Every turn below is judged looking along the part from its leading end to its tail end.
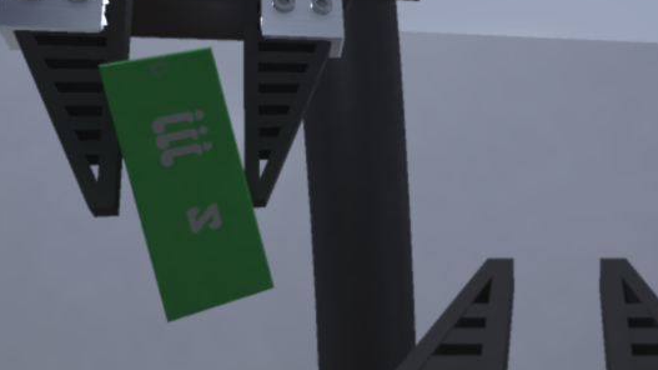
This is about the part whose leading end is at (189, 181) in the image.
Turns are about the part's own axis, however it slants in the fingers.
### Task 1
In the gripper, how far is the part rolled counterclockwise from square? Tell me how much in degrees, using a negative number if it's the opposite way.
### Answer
13

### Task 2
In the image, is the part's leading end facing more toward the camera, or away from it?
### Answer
Toward

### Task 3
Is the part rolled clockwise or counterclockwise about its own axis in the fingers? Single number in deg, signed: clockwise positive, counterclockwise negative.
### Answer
-13
